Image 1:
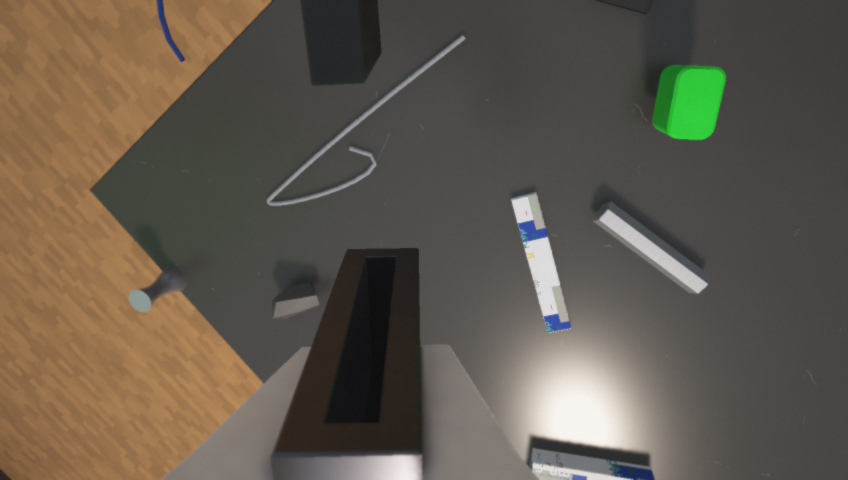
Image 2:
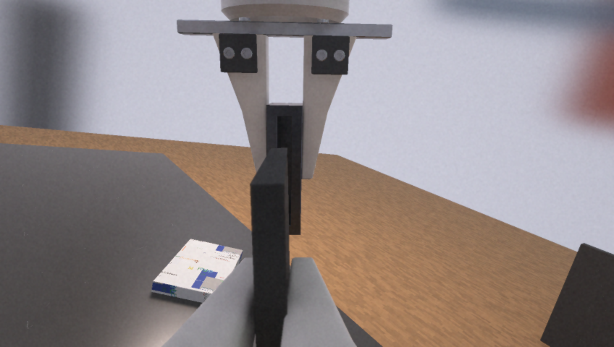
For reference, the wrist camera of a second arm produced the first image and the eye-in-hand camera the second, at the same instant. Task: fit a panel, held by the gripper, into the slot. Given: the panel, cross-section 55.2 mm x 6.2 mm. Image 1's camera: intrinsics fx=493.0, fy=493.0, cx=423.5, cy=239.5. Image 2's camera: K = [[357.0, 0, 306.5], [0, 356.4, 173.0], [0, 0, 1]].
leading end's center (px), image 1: (357, 65)
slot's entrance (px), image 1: (370, 314)
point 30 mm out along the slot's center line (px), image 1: (361, 146)
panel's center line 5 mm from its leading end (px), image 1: (354, 32)
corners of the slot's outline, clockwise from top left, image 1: (366, 256), (395, 256), (378, 421), (324, 422)
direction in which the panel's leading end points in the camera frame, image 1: [0.04, 0.91, 0.41]
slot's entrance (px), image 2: (284, 172)
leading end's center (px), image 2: (280, 218)
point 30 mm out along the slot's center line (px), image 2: (280, 189)
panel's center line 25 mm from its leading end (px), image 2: (278, 240)
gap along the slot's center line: 42.0 mm
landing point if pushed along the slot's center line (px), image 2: (285, 189)
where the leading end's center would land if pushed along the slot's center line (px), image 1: (369, 293)
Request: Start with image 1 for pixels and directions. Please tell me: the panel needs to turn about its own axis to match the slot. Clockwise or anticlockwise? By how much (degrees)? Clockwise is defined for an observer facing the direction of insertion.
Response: 1.6° clockwise
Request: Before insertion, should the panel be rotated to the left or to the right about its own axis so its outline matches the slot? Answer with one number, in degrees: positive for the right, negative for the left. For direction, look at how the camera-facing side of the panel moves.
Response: -1.6
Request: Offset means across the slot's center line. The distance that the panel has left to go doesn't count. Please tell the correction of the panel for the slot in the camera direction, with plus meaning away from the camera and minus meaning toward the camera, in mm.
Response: -8.6 mm
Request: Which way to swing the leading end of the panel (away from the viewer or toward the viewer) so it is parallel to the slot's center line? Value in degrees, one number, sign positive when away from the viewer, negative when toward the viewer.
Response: -3.7
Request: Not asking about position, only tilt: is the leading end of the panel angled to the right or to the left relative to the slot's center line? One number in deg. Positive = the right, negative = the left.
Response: 2.4
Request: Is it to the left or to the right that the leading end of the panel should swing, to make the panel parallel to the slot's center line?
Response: left
